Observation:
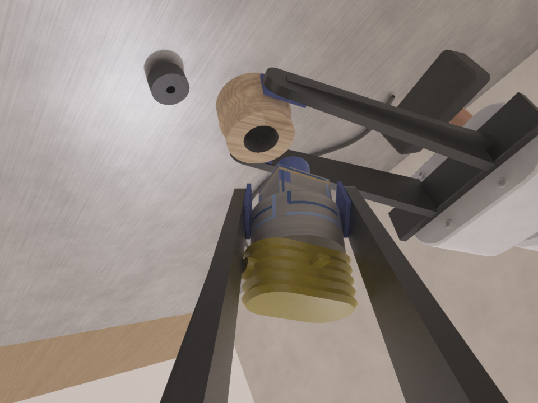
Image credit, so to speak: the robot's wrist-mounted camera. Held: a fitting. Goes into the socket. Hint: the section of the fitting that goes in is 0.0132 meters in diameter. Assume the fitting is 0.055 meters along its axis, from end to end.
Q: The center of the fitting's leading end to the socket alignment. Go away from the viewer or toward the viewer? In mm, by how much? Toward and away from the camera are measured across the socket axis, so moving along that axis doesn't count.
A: 8 mm toward
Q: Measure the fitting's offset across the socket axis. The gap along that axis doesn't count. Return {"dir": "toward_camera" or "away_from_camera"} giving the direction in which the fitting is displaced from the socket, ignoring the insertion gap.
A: {"dir": "away_from_camera"}
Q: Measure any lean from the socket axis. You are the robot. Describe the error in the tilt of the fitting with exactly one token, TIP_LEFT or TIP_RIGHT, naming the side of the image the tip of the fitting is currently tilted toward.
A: TIP_RIGHT
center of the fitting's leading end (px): (292, 167)
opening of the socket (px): (261, 139)
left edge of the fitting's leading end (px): (276, 170)
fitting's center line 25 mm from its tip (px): (295, 222)
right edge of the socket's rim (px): (278, 134)
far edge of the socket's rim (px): (265, 151)
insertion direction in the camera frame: [-0.20, -0.78, 0.59]
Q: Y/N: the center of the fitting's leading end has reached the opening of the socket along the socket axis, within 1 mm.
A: no
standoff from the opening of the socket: 12 mm
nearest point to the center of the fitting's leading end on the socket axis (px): (267, 161)
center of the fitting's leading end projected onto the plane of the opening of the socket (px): (285, 147)
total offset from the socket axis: 11 mm
